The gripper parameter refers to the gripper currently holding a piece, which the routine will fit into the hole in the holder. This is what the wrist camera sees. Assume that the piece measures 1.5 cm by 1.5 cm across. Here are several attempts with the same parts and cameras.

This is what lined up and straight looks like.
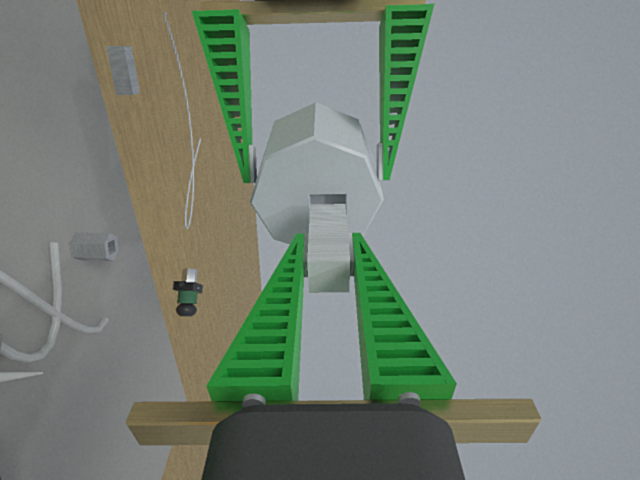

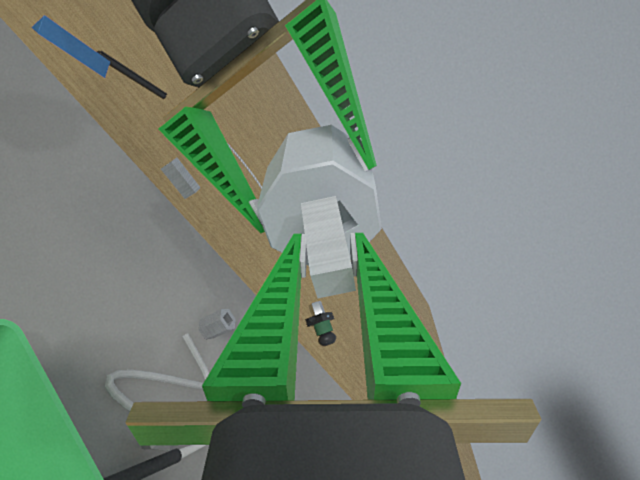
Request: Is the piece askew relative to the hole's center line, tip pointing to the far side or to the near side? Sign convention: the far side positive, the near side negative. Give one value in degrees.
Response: -11

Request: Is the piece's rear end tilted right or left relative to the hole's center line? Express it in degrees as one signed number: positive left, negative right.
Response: -7

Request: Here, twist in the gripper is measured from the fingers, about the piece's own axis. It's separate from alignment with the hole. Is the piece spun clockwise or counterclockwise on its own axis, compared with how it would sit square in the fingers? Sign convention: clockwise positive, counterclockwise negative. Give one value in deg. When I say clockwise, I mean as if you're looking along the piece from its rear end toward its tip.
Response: -8

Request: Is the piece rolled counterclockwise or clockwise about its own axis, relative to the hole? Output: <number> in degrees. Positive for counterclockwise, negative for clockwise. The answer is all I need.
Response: -24
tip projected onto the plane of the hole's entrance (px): (321, 199)
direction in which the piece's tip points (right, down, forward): [-0.12, -0.74, 0.66]
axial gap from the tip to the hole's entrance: 10.5 mm

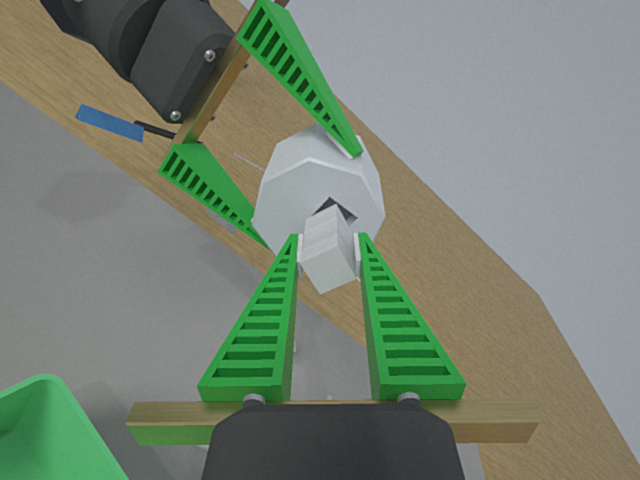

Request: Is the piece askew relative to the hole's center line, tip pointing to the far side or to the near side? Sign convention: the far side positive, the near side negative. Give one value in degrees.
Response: 7

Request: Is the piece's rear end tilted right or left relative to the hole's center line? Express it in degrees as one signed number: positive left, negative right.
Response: -2

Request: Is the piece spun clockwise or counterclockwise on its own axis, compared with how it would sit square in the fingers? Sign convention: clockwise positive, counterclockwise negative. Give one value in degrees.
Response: -27

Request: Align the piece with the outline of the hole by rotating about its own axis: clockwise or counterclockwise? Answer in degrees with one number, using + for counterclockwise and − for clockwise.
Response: 23
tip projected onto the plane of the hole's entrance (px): (329, 223)
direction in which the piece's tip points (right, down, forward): [0.02, -0.47, 0.88]
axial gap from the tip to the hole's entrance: 1.5 mm

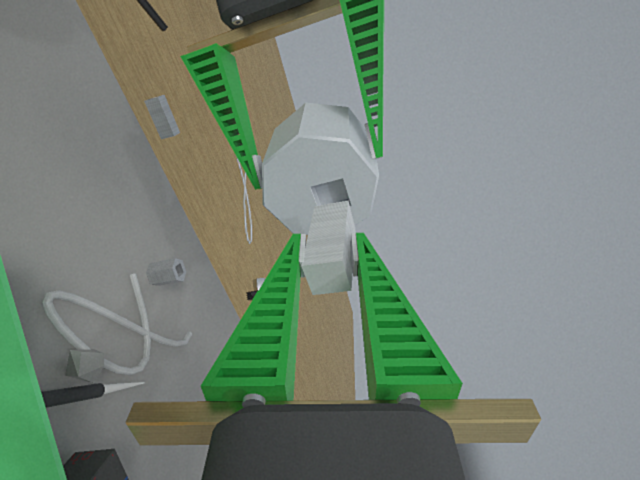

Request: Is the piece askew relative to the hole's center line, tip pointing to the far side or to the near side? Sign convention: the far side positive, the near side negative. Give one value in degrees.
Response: -1

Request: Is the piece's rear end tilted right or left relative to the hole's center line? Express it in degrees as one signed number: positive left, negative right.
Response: 4

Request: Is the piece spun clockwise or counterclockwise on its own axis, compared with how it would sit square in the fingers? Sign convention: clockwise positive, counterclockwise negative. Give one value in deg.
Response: -14

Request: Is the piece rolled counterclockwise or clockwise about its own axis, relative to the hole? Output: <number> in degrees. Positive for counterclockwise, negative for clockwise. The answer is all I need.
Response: -3
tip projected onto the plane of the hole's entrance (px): (336, 189)
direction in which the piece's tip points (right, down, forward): [0.11, -0.63, 0.77]
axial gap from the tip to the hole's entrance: 24.4 mm
